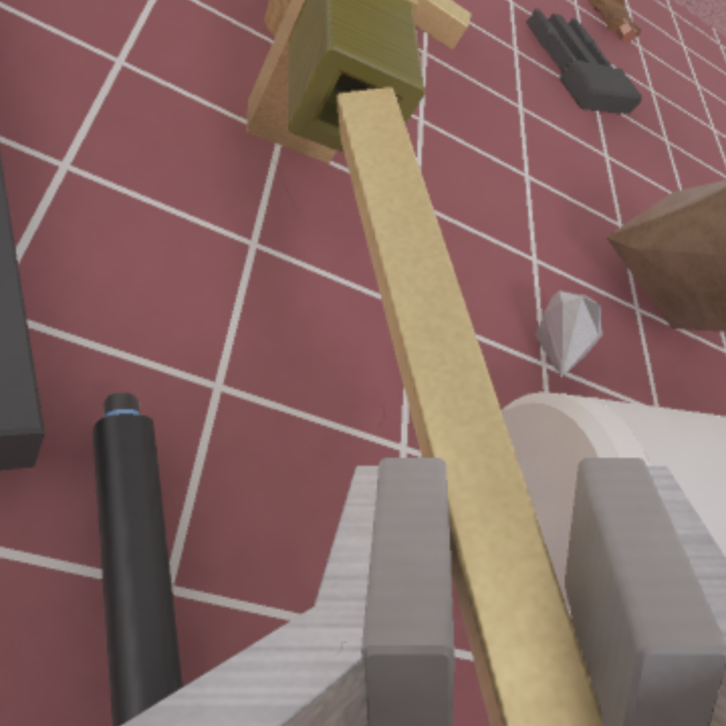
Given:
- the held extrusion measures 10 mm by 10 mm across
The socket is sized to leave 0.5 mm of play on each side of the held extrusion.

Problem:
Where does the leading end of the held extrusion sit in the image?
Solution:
[366, 115]
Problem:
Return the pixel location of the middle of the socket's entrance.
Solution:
[355, 111]
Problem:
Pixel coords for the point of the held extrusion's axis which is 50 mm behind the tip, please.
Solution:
[429, 329]
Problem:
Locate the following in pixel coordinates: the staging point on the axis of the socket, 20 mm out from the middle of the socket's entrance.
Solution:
[360, 183]
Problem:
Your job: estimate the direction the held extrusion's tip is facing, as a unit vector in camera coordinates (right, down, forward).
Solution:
[-0.22, -0.80, 0.55]
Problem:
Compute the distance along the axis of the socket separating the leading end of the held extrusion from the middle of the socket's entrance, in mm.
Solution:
7 mm
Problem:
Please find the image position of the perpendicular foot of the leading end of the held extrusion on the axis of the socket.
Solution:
[357, 134]
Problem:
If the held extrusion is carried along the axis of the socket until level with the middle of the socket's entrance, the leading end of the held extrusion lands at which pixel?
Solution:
[364, 92]
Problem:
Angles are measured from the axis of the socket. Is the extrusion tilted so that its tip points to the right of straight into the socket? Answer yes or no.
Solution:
no
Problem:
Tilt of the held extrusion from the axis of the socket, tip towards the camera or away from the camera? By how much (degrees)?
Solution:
away, 1 degree
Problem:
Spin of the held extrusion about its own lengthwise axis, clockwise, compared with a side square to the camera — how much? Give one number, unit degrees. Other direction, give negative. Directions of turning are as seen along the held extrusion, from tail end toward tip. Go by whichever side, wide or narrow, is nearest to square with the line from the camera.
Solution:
11
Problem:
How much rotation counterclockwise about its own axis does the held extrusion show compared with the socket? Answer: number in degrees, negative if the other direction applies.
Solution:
29
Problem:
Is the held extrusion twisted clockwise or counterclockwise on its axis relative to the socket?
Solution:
counterclockwise
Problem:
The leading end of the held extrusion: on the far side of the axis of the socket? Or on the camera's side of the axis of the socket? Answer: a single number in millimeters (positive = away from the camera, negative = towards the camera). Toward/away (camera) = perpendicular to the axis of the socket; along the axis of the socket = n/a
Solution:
-4
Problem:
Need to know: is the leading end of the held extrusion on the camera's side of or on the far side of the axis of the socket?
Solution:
camera's side
